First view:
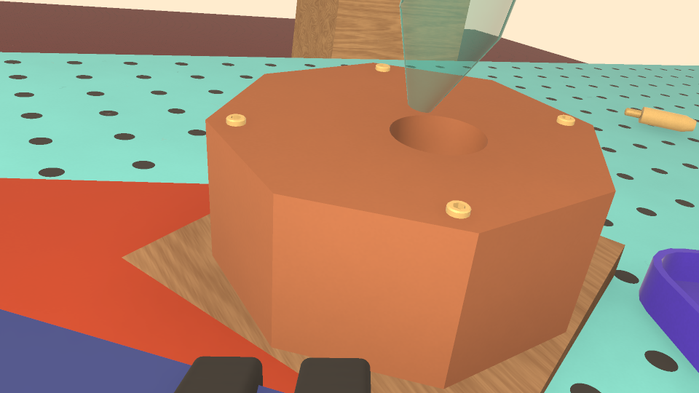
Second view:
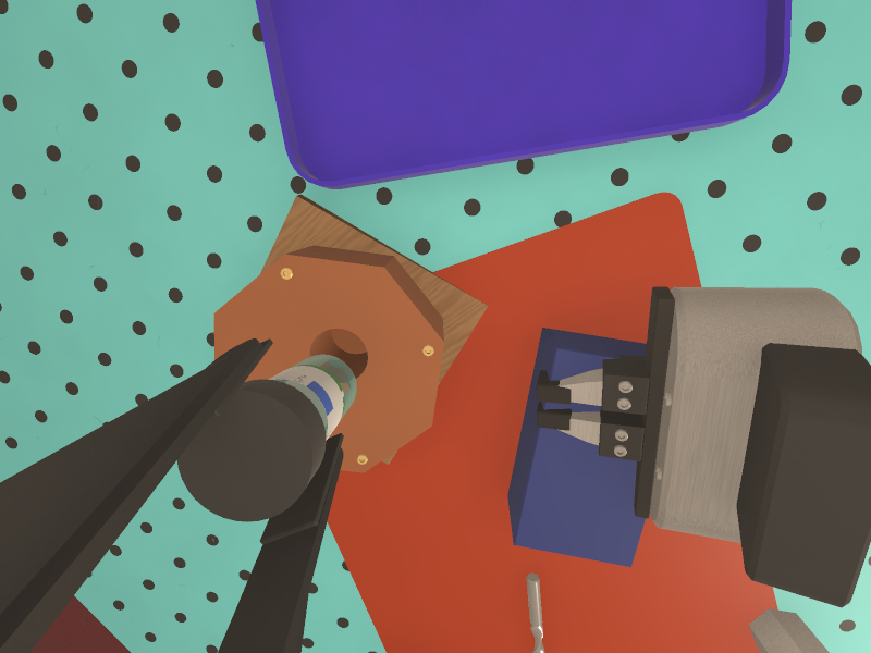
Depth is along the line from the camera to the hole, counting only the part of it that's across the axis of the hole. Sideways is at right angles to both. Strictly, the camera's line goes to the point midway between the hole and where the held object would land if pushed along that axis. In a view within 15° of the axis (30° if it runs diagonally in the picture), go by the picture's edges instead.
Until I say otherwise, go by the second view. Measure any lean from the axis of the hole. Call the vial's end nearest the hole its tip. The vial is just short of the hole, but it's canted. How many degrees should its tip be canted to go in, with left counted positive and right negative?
+6°
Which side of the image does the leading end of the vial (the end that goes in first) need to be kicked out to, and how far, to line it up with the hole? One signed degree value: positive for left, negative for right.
6°
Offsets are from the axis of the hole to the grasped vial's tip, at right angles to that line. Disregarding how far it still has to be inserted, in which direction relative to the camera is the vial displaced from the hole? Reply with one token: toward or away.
away
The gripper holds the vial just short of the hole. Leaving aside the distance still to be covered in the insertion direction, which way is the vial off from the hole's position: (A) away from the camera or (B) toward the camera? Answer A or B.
A
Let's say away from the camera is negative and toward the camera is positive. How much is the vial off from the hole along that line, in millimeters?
-4.6 mm
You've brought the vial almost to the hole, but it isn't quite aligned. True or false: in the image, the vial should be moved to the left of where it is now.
True
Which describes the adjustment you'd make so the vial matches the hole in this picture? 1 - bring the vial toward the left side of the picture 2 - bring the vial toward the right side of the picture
1
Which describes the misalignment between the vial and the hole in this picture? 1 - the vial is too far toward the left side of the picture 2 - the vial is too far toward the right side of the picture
2
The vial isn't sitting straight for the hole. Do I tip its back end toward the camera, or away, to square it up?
Away
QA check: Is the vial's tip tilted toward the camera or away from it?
The tip is tilted 9° away from the camera.
